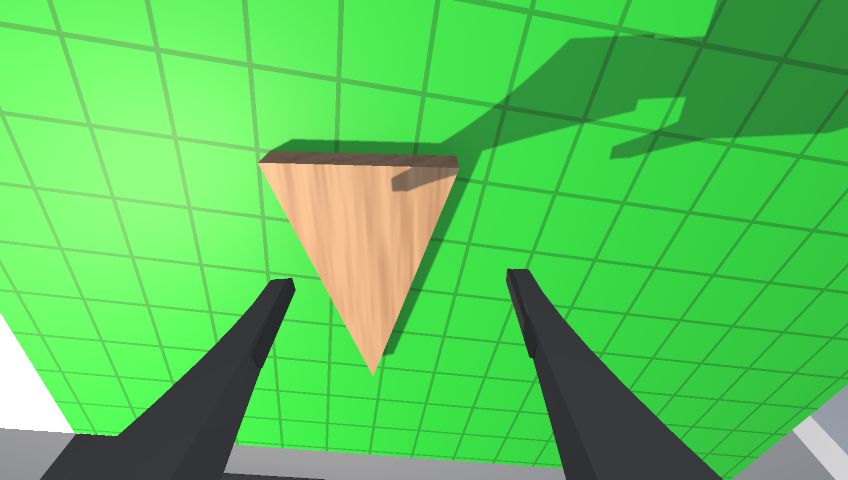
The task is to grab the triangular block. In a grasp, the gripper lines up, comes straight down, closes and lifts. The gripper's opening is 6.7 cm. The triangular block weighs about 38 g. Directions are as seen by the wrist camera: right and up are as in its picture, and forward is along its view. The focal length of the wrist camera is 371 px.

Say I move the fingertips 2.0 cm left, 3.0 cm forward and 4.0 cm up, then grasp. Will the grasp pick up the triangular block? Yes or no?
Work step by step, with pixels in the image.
Open fingertips: (269, 173) and (438, 165)
Their height above the table: 0.8 cm
Way in: a finger hits the triangular block at (442, 167).
Answer: No
